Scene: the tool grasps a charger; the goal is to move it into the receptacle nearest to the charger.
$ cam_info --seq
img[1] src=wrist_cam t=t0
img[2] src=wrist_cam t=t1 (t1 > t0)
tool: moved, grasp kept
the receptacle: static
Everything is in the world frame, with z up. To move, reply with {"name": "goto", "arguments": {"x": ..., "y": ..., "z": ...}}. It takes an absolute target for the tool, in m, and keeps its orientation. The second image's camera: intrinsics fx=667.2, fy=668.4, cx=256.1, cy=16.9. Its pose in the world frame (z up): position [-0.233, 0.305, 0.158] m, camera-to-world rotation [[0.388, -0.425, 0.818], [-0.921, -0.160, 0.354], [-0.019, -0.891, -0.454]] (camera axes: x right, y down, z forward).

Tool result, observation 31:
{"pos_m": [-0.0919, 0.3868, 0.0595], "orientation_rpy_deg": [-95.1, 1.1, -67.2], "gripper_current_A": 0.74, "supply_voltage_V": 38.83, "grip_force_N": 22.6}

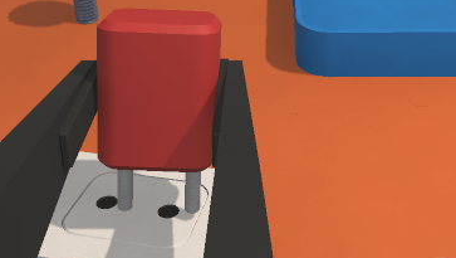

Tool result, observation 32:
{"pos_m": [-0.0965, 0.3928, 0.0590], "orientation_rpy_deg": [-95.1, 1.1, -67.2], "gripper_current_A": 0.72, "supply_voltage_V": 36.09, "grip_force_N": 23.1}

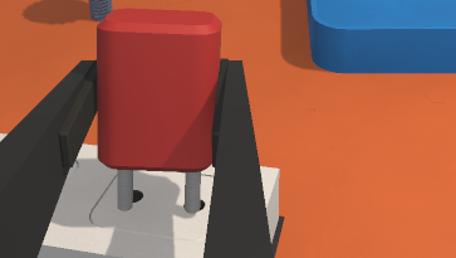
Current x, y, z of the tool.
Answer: [-0.0965, 0.3928, 0.0590]

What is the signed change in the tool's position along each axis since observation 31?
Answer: [-0.0046, 0.0060, -0.0005]
